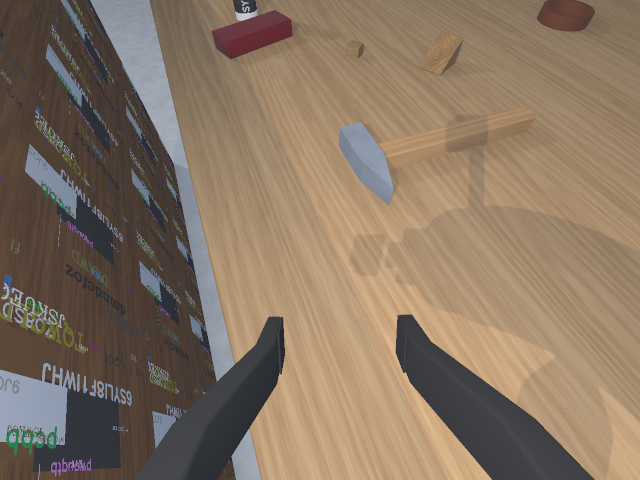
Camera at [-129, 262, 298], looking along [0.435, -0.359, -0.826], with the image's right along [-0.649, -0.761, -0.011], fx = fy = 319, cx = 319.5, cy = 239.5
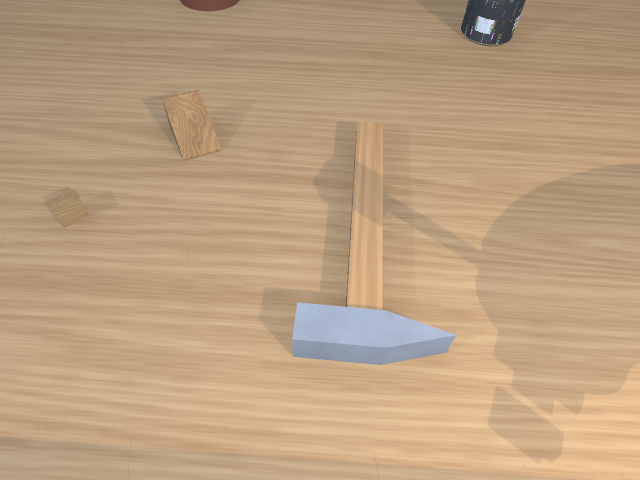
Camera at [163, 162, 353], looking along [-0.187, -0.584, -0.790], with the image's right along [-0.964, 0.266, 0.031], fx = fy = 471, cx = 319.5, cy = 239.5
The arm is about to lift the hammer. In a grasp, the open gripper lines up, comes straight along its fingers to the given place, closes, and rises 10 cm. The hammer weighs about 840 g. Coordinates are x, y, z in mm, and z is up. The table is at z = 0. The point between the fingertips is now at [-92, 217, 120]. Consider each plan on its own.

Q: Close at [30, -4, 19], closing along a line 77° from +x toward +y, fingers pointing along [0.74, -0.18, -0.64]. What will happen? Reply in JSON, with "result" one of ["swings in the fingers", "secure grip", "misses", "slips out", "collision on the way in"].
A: {"result": "collision on the way in"}

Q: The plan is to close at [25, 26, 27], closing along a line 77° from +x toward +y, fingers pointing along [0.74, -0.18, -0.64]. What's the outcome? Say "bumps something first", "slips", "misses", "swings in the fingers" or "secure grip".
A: swings in the fingers

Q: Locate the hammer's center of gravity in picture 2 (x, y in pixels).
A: [358, 318]

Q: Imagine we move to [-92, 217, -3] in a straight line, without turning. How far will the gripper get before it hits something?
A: About 111 mm
